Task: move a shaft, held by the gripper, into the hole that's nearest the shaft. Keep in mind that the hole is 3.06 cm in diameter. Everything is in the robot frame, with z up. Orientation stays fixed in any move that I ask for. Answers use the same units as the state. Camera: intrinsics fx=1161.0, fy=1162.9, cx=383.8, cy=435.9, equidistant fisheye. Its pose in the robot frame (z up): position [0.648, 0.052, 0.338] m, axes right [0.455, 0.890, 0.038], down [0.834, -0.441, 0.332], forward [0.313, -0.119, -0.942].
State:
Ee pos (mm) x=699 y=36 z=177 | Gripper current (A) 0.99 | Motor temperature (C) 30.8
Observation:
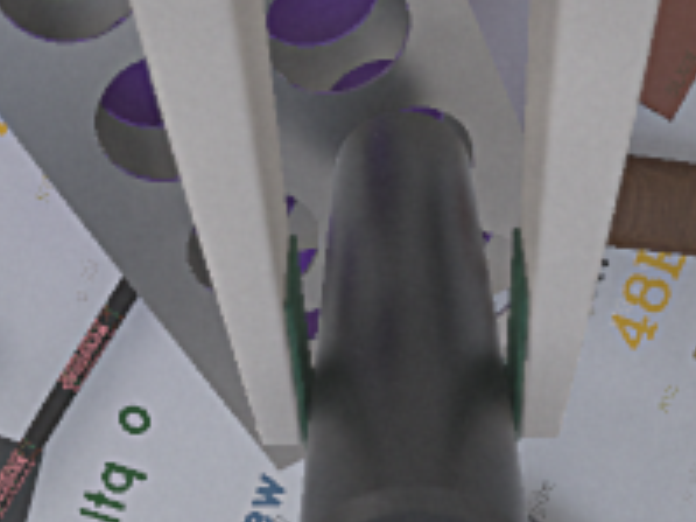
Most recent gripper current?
0.99 A
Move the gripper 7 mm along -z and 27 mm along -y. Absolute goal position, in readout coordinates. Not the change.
x=699 y=9 z=170
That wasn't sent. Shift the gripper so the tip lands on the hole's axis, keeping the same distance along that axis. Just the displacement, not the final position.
x=7 y=2 z=-4
